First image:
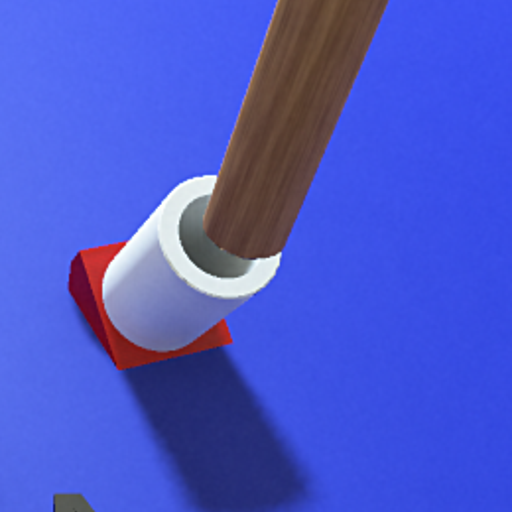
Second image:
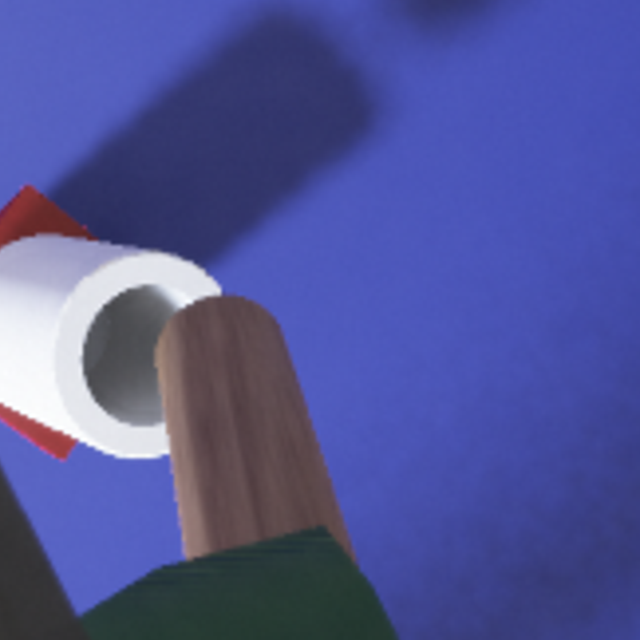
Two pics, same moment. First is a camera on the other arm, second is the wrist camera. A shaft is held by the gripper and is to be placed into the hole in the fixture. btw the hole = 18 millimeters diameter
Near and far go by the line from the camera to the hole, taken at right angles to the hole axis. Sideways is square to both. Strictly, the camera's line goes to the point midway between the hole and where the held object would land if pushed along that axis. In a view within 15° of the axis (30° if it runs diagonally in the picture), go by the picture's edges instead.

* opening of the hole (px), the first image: (221, 235)
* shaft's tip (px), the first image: (242, 236)
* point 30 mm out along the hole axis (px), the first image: (295, 166)
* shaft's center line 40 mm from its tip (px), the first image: (317, 39)
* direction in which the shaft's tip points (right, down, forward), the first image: [-0.13, 0.70, 0.70]
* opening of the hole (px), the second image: (148, 355)
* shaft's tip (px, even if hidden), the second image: (220, 349)
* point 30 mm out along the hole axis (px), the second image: (264, 391)
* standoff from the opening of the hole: 10.9 mm
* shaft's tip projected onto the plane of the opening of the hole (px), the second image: (181, 338)
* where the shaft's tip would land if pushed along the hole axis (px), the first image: (218, 257)
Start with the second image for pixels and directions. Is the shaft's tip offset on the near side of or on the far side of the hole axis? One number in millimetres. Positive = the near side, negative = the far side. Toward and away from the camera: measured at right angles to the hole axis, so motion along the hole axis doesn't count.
-3.7
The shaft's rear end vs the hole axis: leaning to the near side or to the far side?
near side
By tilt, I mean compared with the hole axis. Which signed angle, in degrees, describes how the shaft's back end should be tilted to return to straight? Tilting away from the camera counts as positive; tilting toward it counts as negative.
+14°
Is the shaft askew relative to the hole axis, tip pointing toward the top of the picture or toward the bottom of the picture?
up
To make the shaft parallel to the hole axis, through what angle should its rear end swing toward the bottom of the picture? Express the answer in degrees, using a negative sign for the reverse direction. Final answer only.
-24
